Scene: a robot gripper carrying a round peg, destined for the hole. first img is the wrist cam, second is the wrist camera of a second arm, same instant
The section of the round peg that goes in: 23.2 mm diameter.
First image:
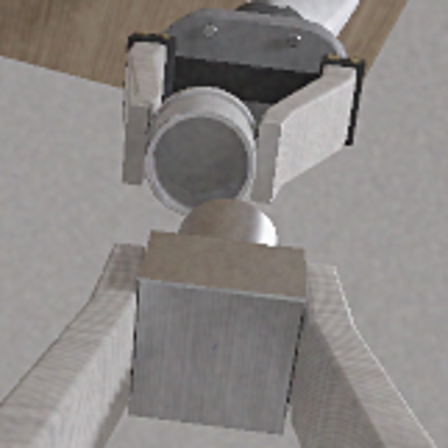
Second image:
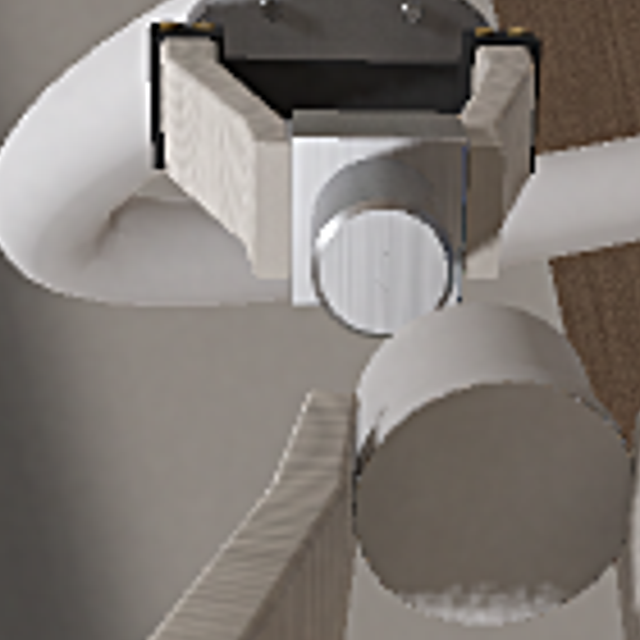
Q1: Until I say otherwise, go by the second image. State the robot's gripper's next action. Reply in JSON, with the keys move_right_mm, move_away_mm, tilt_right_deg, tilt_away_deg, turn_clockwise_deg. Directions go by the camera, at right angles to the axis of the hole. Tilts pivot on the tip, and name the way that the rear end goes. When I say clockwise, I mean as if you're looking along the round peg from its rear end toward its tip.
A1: {"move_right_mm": 8.5, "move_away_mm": -1.6, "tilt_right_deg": -1, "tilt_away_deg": -7, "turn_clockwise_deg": 0}
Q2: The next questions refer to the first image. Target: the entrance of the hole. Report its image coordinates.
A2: (200, 165)
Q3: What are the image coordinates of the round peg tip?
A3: (226, 242)
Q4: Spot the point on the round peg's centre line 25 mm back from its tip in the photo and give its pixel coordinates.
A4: (220, 295)
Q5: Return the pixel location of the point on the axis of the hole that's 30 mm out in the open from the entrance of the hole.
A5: (197, 196)
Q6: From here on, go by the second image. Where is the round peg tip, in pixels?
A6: (383, 272)
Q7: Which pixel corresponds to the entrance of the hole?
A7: (472, 409)
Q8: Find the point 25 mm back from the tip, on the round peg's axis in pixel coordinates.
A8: (378, 229)
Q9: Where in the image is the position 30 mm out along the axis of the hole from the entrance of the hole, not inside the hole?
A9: (448, 311)
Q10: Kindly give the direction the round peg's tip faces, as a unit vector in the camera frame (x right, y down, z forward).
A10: [0.06, 0.43, -0.90]
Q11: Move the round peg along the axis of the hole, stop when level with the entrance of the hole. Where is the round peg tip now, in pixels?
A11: (411, 432)
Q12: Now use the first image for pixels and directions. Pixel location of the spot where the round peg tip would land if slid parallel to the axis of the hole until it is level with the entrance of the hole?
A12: (226, 180)
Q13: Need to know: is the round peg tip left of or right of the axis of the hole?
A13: Right
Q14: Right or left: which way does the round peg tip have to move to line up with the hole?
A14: Left
